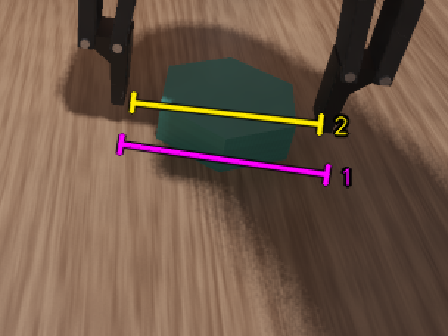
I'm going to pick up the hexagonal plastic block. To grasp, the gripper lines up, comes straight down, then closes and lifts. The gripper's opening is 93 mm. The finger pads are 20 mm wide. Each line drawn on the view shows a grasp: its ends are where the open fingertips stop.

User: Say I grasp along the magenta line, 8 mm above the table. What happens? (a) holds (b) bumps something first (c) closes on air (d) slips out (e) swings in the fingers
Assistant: d
